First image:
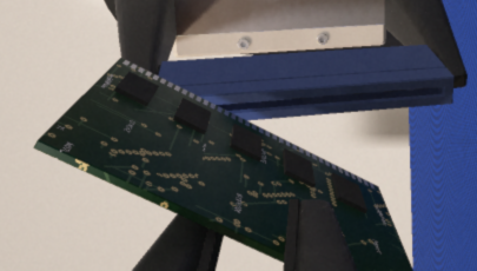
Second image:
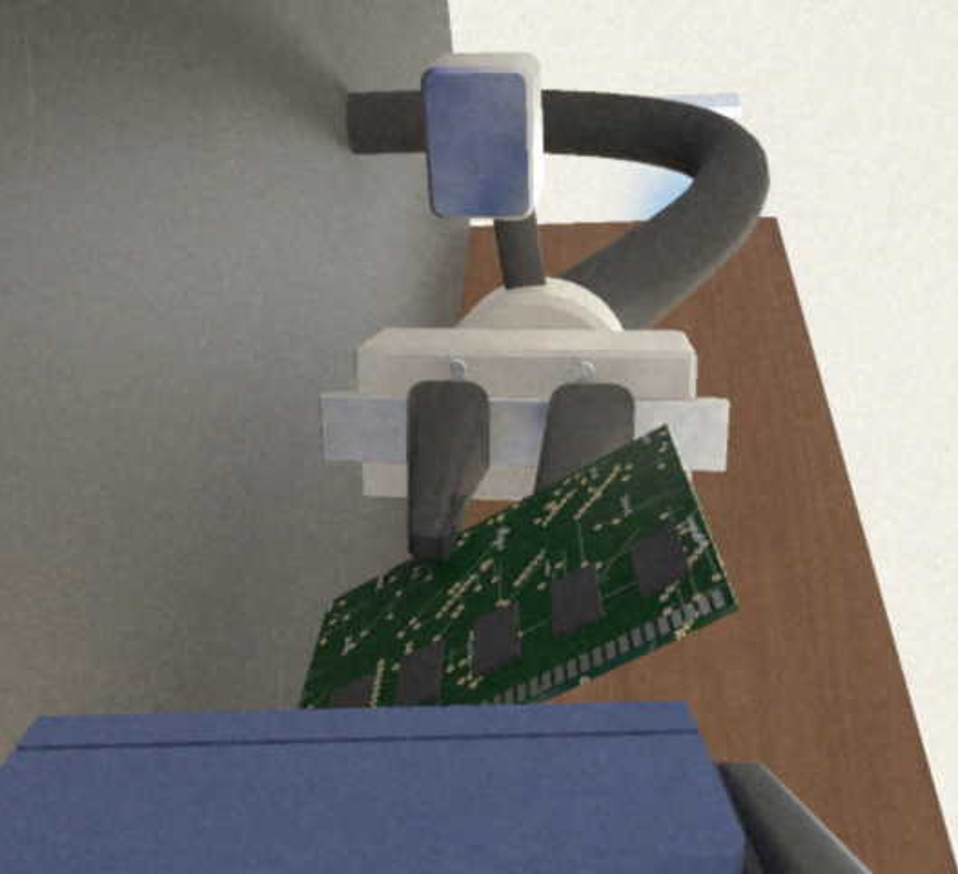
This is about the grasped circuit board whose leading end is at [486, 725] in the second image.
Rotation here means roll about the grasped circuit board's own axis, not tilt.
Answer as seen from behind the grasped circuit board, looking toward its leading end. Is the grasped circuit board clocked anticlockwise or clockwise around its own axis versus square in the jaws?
clockwise
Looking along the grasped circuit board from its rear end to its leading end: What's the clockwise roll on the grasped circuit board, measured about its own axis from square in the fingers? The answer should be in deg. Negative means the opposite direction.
30
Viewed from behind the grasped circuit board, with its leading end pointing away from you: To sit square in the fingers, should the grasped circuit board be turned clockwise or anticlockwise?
anticlockwise
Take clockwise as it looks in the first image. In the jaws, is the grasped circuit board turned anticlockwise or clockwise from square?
clockwise
